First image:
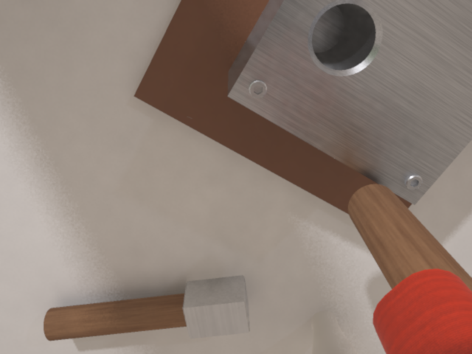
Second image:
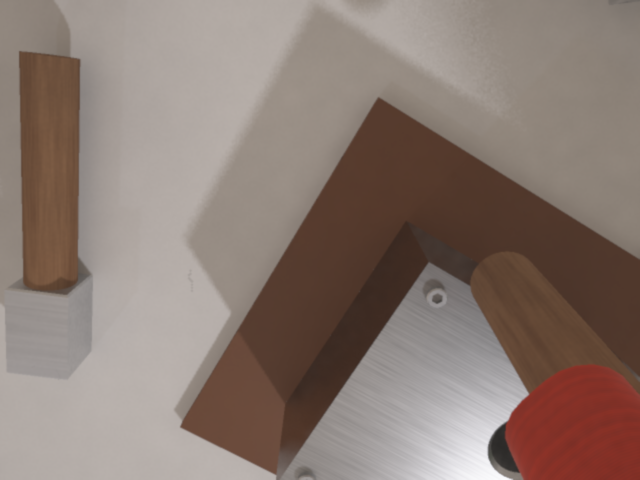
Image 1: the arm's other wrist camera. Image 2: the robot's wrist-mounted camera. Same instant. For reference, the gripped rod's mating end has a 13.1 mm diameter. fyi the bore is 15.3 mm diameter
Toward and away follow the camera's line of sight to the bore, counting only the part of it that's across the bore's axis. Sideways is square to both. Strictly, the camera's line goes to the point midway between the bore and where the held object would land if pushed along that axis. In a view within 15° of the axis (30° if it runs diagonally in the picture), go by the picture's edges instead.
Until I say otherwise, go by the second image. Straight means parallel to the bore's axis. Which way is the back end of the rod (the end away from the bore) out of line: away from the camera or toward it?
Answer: Away from the camera
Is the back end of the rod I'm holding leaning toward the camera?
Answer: No.
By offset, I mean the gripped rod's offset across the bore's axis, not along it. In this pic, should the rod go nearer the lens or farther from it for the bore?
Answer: Farther
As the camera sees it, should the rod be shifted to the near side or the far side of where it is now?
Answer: the far side
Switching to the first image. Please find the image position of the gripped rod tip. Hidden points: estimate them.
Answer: [372, 206]
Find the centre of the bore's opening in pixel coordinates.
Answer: [345, 38]
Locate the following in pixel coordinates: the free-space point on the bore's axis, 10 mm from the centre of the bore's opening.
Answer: [356, 43]
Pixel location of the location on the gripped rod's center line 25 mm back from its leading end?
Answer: [408, 256]
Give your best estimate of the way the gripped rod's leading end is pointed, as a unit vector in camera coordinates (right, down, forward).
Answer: [0.00, -0.35, 0.94]
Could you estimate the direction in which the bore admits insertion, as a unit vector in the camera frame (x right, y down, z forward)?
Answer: [-0.01, -0.42, 0.91]
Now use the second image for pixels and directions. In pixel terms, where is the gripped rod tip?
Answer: [503, 282]
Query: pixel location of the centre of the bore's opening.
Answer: [526, 448]
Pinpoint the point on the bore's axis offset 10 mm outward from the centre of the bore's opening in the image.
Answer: [542, 478]
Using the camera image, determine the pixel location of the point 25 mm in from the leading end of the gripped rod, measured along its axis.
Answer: [552, 349]
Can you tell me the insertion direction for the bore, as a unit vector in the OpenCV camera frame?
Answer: [0.01, -0.29, 0.96]
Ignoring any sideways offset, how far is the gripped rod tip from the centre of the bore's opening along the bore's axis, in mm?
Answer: 5.1 mm
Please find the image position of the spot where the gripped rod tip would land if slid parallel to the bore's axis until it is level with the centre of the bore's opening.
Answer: [495, 273]
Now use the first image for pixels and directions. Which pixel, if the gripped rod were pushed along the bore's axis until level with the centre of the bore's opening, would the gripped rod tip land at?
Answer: [366, 197]
